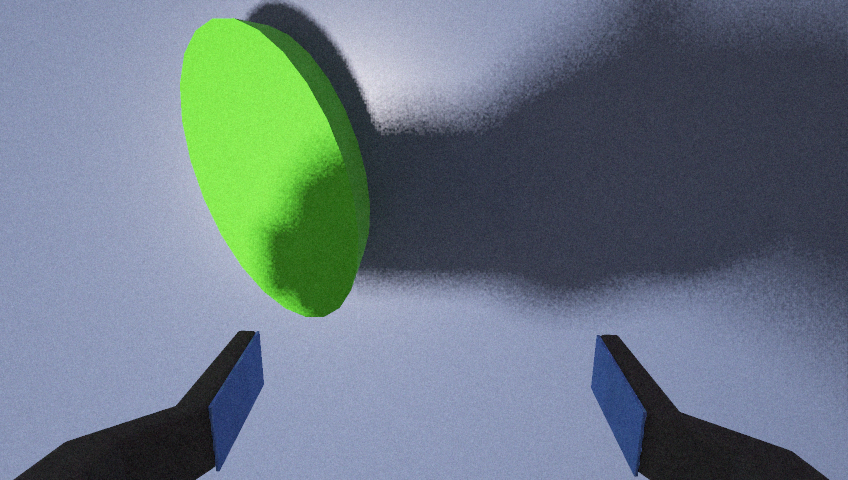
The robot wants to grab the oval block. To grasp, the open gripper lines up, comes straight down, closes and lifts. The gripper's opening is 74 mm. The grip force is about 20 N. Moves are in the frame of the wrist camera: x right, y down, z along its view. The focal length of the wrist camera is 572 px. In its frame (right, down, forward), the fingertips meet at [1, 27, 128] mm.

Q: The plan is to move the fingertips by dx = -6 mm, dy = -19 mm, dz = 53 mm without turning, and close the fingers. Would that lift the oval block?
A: No
